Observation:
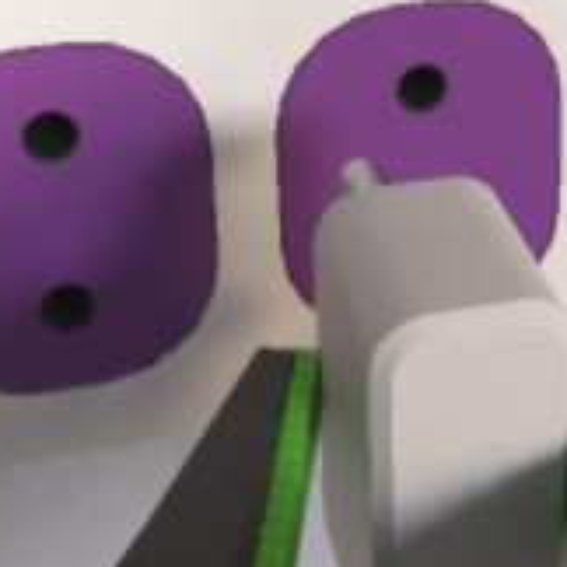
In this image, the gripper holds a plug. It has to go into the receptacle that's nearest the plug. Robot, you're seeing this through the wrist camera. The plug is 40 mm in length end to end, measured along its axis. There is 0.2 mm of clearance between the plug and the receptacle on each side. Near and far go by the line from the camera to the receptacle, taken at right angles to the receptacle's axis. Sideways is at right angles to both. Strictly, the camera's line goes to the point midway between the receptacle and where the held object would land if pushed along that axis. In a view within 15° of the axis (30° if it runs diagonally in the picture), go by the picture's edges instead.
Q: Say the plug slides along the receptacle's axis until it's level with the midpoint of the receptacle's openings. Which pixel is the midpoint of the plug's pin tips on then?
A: (325, 193)
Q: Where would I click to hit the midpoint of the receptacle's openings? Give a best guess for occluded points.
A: (423, 171)
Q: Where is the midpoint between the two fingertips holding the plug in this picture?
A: (447, 376)
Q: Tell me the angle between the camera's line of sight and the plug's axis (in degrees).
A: 33.0
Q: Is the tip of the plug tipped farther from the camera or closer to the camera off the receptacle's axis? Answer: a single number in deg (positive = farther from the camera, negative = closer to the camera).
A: -0.7
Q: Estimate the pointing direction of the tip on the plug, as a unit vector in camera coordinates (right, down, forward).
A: [-0.31, -0.39, 0.86]
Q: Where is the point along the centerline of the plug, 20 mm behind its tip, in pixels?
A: (414, 379)
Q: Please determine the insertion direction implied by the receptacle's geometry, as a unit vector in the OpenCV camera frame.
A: [-0.33, -0.37, 0.87]
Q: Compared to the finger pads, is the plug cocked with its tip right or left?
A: Left
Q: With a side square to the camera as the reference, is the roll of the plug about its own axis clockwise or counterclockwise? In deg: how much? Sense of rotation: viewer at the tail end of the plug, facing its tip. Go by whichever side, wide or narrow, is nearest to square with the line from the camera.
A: 19.5° clockwise
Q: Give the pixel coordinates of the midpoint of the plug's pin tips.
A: (362, 264)
